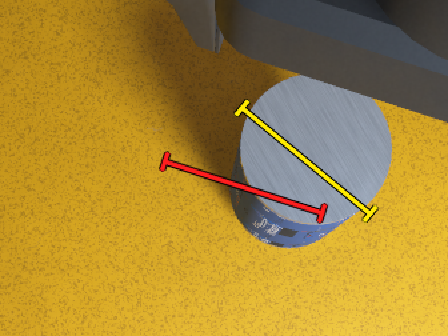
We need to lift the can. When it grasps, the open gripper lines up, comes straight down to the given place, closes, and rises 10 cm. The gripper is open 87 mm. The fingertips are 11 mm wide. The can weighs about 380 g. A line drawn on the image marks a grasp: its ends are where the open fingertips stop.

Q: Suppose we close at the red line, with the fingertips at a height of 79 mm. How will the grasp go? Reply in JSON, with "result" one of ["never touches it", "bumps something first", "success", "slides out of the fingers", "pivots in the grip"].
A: {"result": "bumps something first"}
